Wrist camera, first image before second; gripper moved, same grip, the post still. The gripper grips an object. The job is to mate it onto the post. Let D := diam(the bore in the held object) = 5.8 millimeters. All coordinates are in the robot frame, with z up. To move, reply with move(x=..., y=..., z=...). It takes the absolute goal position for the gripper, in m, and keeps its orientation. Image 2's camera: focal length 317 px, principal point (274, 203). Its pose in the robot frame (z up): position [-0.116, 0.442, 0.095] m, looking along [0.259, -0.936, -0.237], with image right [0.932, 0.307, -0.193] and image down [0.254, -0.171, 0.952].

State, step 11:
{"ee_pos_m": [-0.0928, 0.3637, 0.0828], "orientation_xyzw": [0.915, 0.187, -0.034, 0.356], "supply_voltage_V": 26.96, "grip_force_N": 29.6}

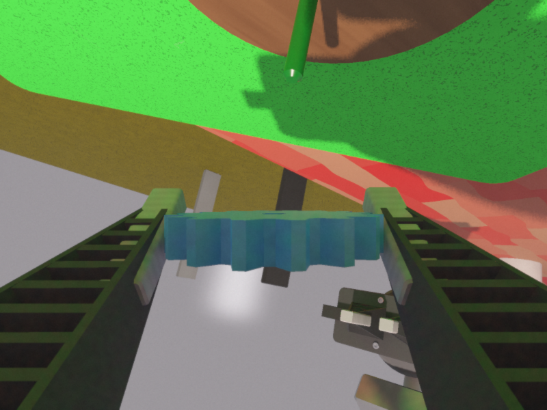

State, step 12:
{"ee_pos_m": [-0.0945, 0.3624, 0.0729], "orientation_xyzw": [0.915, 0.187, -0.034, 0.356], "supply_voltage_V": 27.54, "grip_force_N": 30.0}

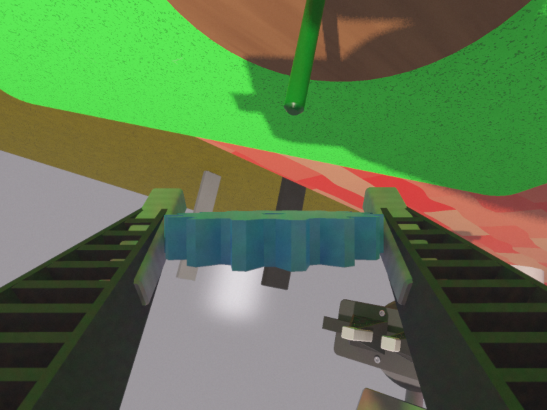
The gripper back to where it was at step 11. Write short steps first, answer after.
Now at [-0.0945, 0.3624, 0.0729]
Move by [0.0017, 0.0013, 0.0099]
x: -0.0945 + 0.0017 = -0.0928
y: 0.3624 + 0.0013 = 0.3637
z: 0.0729 + 0.0099 = 0.0828
Final answer: move(x=-0.0928, y=0.3637, z=0.0828)
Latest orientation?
[0.915, 0.187, -0.034, 0.356]
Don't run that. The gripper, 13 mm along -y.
move(x=-0.0945, y=0.3494, z=0.0729)
